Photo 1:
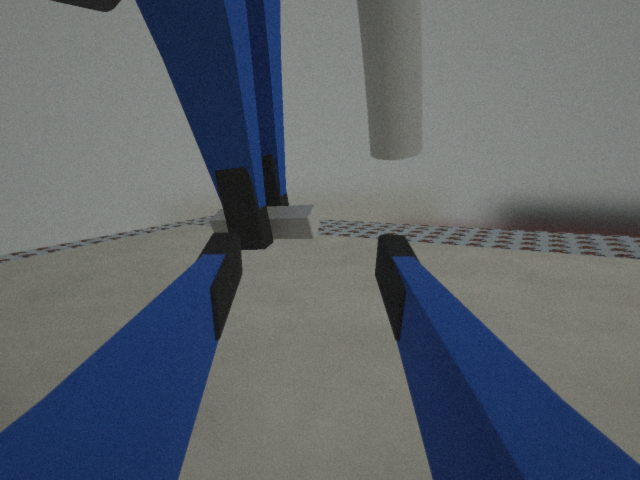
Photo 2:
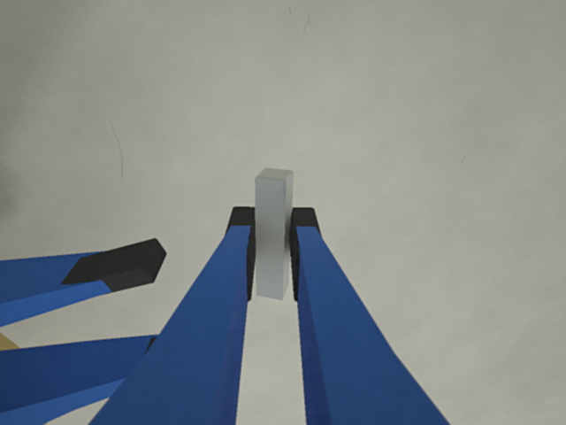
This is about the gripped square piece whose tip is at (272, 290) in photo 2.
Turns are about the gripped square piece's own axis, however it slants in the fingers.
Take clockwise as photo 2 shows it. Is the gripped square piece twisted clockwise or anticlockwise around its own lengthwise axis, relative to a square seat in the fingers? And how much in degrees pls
16° clockwise

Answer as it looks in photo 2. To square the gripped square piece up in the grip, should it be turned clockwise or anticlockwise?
Anticlockwise
